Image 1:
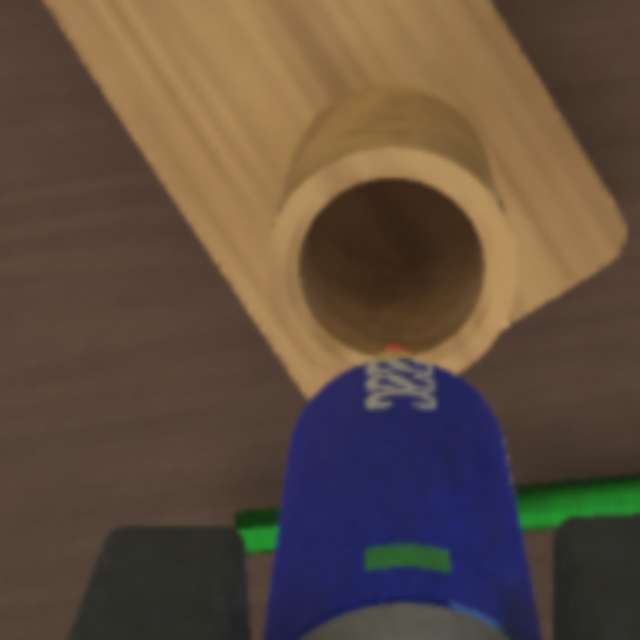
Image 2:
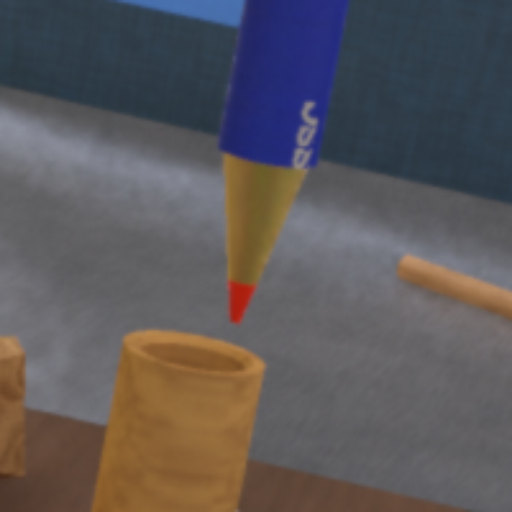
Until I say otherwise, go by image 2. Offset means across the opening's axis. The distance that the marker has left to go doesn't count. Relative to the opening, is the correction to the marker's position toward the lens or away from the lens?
Away from the lens
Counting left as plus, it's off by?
-6.3 mm
